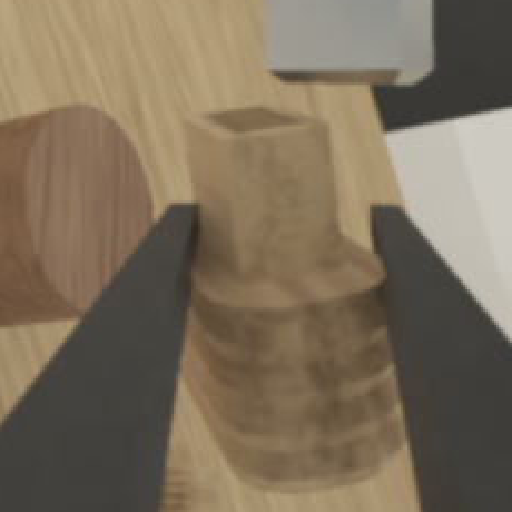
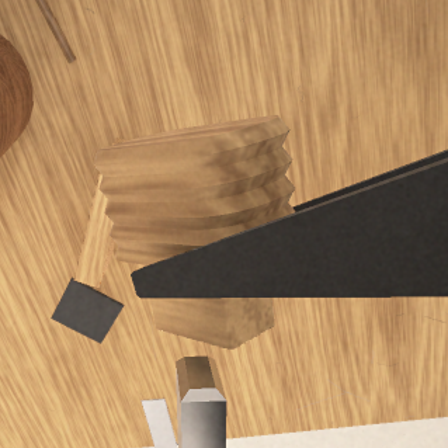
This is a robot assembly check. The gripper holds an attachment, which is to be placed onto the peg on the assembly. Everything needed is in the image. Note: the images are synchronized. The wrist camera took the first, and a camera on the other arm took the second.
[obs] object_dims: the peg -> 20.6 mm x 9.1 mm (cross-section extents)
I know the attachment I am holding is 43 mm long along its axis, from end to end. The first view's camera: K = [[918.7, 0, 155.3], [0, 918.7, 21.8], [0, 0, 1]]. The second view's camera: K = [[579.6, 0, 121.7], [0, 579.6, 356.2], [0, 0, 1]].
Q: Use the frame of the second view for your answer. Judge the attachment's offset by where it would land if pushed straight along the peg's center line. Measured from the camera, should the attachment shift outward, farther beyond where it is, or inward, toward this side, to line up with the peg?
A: Inward
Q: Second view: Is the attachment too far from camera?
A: Yes
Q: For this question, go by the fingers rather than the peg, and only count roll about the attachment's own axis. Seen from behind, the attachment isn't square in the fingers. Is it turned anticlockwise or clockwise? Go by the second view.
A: clockwise
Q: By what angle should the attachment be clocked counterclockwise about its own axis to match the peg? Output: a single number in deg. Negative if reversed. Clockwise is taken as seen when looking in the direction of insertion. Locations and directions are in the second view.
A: -39
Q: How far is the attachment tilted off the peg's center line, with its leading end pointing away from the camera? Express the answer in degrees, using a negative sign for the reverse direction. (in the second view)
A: 2
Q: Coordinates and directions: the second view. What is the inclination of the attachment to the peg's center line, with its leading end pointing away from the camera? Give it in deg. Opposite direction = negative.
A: 2
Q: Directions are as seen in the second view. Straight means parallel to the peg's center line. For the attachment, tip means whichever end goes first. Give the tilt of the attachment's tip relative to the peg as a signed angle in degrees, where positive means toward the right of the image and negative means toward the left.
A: +9°
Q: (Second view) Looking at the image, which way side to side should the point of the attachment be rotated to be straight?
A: Left
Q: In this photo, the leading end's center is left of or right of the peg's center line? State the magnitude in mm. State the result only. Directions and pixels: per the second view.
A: right, 3.1 mm
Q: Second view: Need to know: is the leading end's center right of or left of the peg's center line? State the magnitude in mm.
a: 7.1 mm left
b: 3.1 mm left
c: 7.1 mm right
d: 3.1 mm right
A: d
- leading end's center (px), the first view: [249, 118]
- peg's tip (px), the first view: [347, 83]
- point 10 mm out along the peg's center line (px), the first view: [348, 157]
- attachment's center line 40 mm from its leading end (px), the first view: [281, 392]
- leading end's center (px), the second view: [212, 327]
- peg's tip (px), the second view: [199, 371]
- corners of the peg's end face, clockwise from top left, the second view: [184, 356], [207, 355], [215, 388], [189, 389]
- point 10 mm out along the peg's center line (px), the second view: [198, 327]
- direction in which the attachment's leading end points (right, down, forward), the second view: [0.21, 0.89, 0.40]
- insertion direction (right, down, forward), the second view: [0.06, 0.92, 0.39]
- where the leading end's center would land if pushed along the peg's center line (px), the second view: [212, 347]
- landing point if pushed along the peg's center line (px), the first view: [249, 83]
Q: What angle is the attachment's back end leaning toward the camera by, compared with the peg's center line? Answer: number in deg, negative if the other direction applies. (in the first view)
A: -7
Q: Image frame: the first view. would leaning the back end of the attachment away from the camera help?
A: no
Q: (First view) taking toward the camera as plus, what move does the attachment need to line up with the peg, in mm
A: +3.4 mm
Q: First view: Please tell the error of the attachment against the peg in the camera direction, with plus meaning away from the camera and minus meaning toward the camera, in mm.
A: +3.4 mm
